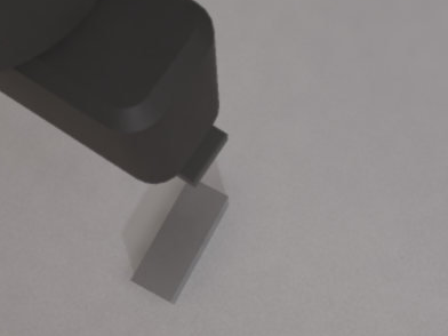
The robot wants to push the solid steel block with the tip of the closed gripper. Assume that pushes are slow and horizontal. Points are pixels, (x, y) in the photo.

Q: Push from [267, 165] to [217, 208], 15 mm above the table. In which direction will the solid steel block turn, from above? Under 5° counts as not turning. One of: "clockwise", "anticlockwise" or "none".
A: none
